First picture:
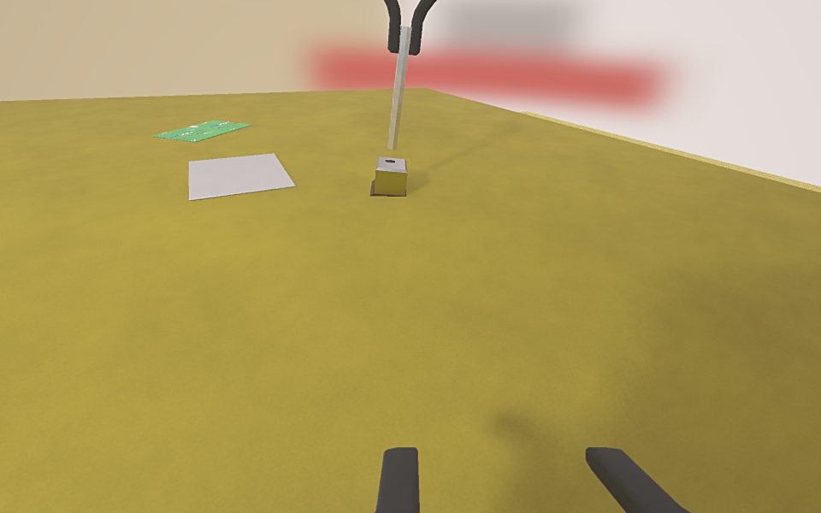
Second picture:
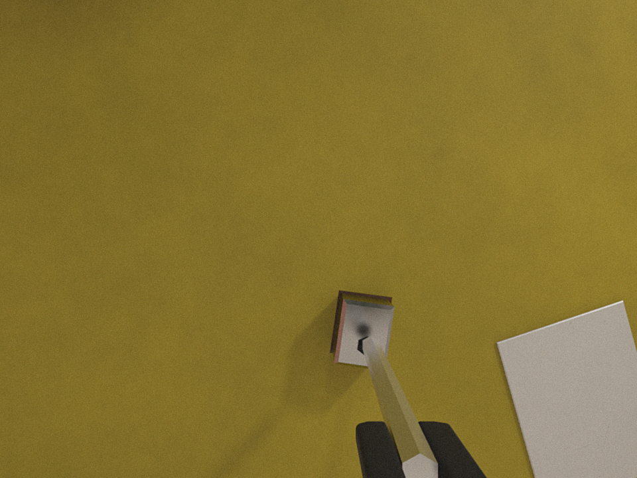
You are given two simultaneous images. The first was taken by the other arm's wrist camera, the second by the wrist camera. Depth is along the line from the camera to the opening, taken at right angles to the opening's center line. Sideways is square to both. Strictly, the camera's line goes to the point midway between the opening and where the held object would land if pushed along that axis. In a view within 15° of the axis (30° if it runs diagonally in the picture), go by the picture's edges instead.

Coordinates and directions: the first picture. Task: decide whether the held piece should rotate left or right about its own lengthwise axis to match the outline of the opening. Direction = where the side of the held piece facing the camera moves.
Left
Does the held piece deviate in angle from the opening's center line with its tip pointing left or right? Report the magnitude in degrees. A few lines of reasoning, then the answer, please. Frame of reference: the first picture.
Tip at (391, 148)
50 mm back along its center line: (401, 70)
If it were straight, that would be at (398, 69)
The difference has a component of 2.9 px right
At about 1.58 px/mm, that's 2.9 / 1.58 = 1.8 mm
Its back end leans asin(1.8 / 50) = 2° that way, so its tip points left
=> 2° left
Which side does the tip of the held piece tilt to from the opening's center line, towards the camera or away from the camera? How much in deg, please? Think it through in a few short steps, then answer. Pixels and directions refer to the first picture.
If it were straight, the held piece would be seen about 75° from end-on
It's seen about 75° from end-on
Its back end leans 75 - 75 = 0°
=> 0°
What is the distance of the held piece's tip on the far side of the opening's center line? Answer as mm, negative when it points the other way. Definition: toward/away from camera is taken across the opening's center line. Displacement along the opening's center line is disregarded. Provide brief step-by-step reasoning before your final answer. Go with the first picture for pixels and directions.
The first picture: tip at (391, 148), opening at (390, 161)
The second picture: tip at (370, 344), opening at (366, 345)
Let g be the gap along the axis, d the offset away from the first picture's camera, and s the offset to the right in the first picture
s ≈ 0.3 mm
In the first picture it looks 8.9 mm out along the axis: 0.96 g + 0.29 d = 8.9
In the second picture it looks 0.3 mm out along the axis: 0.32 g + 0.79 d - 0.52 s = 0.3
Solving: g = 10.4 mm, d = -3.6 mm
=> -3.6
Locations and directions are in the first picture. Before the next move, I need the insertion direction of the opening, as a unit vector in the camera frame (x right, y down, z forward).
[-0.11, 0.86, 0.49]
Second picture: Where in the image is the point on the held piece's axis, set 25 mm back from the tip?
(379, 368)
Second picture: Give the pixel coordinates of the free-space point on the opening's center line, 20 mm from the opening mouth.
(373, 363)
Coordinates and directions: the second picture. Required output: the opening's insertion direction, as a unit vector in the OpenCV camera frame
[0.00, 0.00, 1.00]
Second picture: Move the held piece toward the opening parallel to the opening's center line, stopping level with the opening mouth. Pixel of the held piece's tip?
(366, 337)
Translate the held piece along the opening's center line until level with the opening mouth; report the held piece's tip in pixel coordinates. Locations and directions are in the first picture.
(390, 162)
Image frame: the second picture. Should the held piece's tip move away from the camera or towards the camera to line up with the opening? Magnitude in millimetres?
3.1 mm away
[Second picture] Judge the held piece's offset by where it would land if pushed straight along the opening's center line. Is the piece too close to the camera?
Yes.
